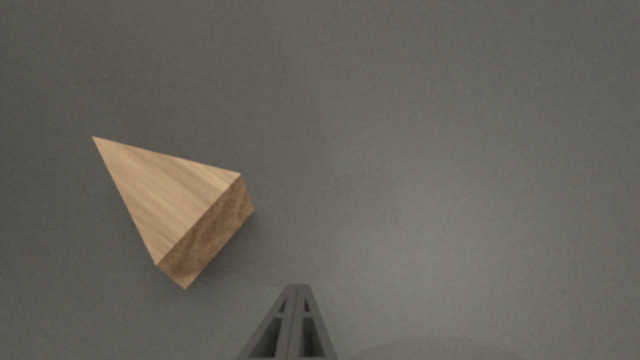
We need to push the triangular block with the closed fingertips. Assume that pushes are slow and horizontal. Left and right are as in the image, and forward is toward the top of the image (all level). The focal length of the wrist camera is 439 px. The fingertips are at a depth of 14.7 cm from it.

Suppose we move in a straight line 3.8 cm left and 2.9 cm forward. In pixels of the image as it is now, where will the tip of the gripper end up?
[196, 223]

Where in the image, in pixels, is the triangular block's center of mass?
[175, 207]

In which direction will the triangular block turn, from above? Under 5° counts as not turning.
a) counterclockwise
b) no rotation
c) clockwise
b
